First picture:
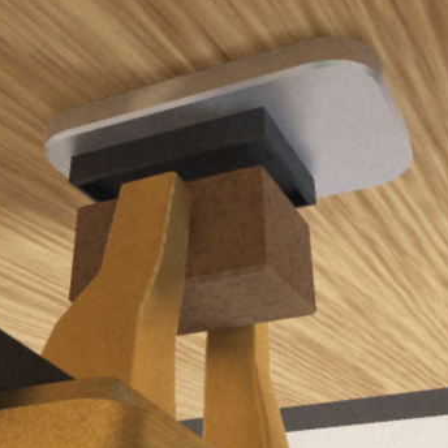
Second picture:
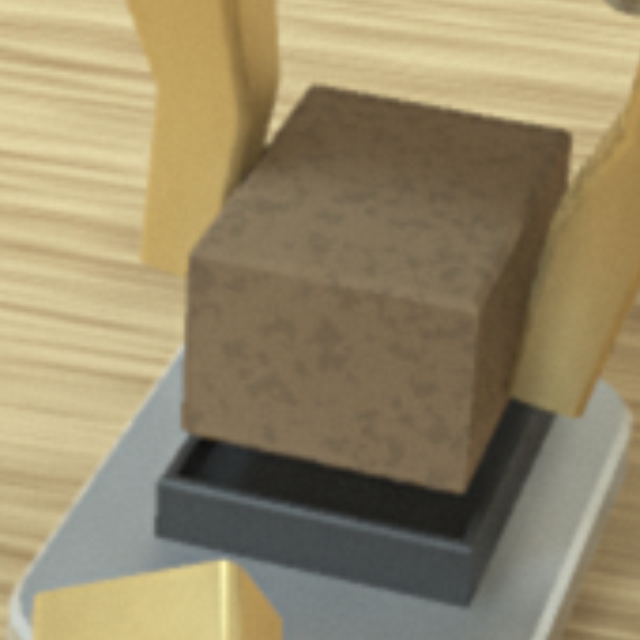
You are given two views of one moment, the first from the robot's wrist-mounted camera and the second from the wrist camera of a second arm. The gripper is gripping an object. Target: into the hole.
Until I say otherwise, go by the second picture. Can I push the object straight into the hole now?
Yes. It's lined up and straight, so slide it straight in.
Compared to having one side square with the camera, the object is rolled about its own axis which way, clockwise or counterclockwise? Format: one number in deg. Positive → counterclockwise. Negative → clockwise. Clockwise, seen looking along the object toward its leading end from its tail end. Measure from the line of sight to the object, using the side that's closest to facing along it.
-14
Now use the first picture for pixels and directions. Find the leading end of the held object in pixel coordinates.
(197, 213)
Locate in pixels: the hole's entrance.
(197, 195)
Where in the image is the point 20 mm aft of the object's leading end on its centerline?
(196, 309)
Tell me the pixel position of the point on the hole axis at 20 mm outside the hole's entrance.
(196, 287)
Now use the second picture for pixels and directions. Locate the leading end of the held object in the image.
(375, 368)
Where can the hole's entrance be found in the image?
(373, 405)
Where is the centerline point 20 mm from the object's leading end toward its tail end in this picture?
(388, 186)
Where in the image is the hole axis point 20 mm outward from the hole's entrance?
(385, 225)
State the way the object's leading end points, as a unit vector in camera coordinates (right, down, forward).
[-0.02, 0.92, 0.39]
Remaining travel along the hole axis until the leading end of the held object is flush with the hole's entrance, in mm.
4.2 mm
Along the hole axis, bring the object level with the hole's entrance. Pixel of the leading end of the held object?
(373, 405)
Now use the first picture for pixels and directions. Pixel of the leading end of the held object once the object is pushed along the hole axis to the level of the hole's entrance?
(197, 195)
